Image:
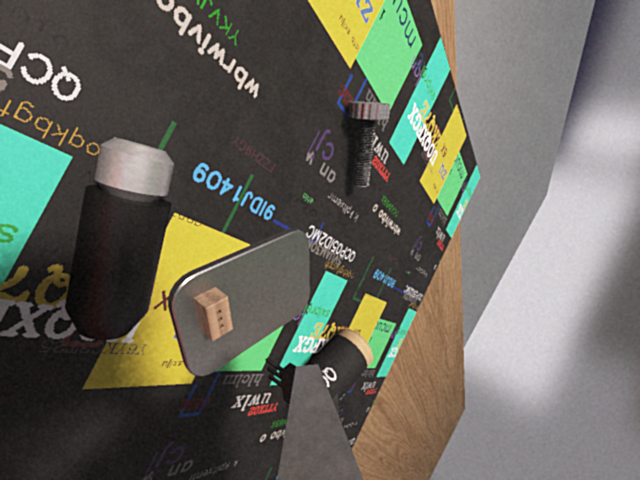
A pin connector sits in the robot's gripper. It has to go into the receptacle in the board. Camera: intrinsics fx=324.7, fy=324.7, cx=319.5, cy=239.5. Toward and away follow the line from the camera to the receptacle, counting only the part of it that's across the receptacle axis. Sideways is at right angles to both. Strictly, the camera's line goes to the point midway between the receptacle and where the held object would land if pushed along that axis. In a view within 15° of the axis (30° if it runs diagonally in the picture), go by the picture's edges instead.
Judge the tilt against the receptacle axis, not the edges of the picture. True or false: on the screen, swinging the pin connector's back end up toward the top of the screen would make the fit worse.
True

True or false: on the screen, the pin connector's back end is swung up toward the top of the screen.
True

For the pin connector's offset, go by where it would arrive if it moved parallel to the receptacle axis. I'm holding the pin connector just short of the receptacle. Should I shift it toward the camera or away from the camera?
I should shift it away from the camera.

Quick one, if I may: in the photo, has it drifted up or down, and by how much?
Down, 1.5 mm
